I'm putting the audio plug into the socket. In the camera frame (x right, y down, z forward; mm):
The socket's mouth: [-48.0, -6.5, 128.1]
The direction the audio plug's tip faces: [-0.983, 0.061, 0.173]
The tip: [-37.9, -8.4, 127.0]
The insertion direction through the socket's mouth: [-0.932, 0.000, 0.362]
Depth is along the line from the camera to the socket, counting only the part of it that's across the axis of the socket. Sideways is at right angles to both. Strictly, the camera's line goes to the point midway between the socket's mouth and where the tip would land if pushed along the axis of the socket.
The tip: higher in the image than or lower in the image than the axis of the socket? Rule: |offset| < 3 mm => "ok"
ok

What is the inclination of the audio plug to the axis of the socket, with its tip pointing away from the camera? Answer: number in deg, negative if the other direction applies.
-11

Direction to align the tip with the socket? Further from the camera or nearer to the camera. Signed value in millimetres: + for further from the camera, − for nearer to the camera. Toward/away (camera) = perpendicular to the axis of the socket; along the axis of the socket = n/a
-3

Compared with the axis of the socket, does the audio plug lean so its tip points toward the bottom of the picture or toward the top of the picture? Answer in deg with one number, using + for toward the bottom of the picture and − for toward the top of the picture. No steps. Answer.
3
